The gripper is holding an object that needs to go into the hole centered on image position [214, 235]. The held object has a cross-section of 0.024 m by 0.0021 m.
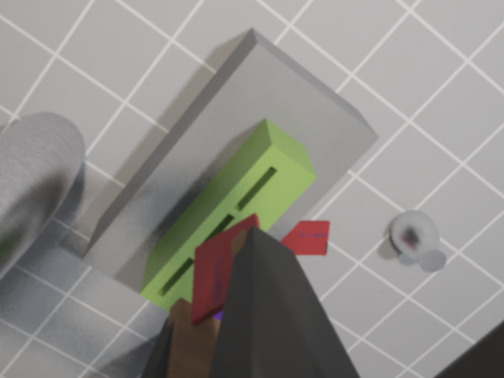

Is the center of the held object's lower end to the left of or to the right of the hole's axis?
Right
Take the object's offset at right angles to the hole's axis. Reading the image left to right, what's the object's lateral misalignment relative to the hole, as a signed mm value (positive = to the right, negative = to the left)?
+5 mm
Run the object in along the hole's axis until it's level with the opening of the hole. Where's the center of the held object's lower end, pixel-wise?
[225, 170]
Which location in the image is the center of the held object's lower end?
[226, 232]
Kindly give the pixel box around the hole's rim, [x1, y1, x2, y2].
[193, 213, 235, 256]
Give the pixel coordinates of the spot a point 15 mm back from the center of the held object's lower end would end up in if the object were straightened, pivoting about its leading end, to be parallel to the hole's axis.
[226, 262]
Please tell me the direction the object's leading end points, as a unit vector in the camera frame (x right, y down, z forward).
[-0.03, -0.32, 0.95]
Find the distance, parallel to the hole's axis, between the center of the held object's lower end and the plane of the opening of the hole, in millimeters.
43 mm
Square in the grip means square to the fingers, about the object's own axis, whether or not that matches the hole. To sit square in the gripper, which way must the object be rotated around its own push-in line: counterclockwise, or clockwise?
It must be rotated counterclockwise, by 18 degrees.
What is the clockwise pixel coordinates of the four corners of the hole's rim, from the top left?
[228, 213], [235, 217], [200, 256], [193, 252]
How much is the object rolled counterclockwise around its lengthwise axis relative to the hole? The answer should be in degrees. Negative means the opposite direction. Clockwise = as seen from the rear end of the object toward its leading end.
-18
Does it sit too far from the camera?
No.
